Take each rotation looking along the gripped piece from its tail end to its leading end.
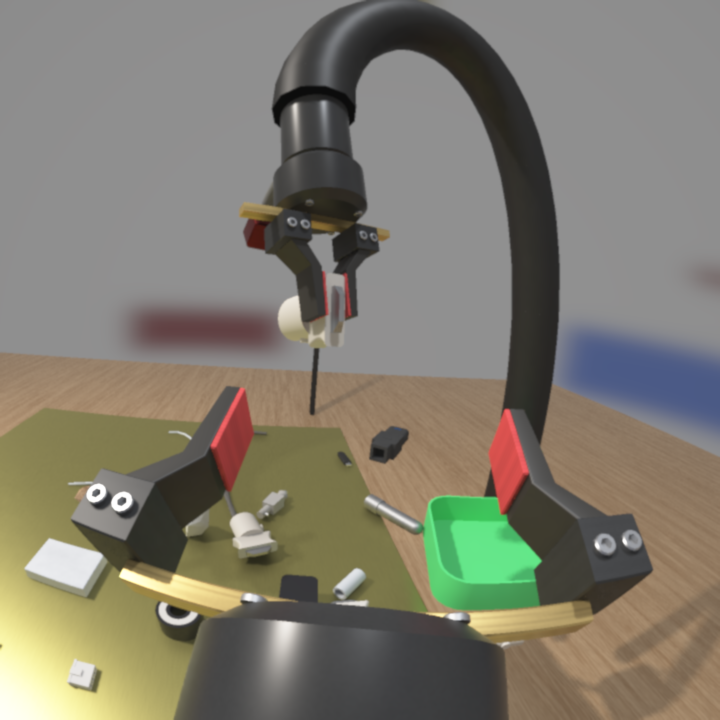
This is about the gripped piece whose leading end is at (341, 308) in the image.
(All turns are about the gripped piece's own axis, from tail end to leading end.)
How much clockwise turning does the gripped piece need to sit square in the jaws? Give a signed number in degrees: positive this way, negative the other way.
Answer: 4
